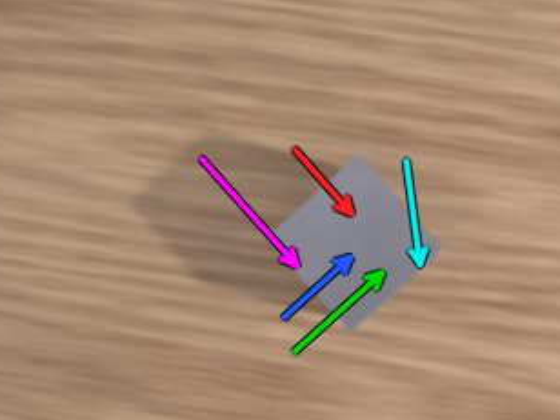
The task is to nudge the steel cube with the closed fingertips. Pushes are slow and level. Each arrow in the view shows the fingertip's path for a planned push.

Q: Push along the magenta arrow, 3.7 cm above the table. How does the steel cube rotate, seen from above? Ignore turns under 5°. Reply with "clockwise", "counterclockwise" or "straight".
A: counterclockwise
